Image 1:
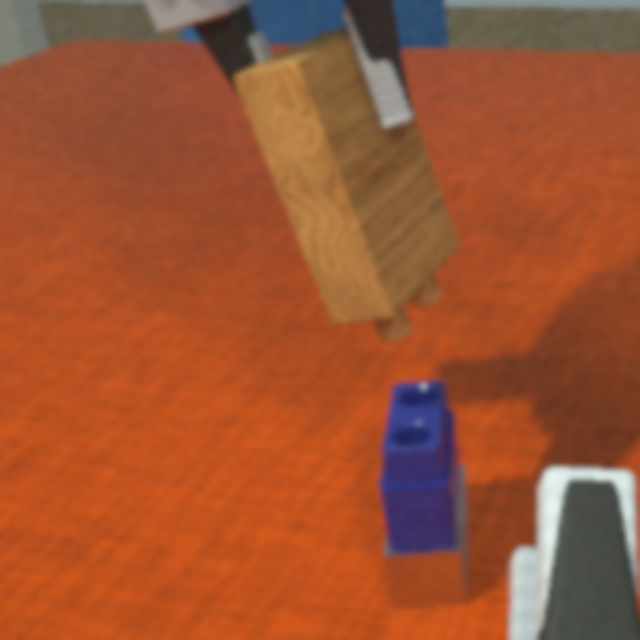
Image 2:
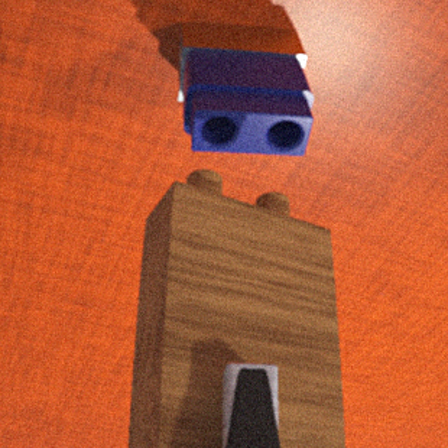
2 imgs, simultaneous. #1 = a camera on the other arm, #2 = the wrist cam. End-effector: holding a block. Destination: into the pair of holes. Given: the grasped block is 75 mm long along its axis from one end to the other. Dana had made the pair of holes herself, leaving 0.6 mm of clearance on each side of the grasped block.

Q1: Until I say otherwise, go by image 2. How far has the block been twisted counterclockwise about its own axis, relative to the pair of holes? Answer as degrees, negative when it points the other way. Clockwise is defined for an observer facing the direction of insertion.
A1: -21

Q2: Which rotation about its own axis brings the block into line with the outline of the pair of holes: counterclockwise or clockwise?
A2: Counterclockwise

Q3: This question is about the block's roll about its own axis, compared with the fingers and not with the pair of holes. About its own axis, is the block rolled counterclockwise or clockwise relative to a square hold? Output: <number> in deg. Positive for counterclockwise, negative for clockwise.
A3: -21

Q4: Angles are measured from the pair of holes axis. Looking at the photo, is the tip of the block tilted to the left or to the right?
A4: To the right.

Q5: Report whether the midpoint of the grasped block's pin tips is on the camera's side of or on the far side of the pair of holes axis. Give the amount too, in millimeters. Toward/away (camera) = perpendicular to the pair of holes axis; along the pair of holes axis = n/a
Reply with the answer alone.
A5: Camera's side, 3.3 mm

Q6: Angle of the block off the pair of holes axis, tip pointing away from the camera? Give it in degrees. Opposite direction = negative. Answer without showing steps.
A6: -12
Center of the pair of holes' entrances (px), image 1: [414, 413]
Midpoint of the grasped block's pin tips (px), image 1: [412, 317]
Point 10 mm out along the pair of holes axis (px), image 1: [410, 382]
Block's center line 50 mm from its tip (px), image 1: [347, 142]
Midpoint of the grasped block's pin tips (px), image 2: [239, 189]
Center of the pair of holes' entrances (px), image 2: [252, 134]
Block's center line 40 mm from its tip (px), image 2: [238, 337]
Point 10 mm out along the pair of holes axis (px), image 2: [256, 155]
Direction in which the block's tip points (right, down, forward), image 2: [0.00, -0.89, 0.46]
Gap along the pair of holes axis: 26.5 mm
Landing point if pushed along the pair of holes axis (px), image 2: [230, 128]
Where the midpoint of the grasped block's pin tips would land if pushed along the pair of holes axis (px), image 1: [422, 400]

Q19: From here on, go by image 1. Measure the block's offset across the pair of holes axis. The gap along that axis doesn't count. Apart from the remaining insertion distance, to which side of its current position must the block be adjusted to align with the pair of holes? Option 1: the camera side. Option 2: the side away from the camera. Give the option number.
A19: 1

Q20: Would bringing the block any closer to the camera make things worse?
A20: No
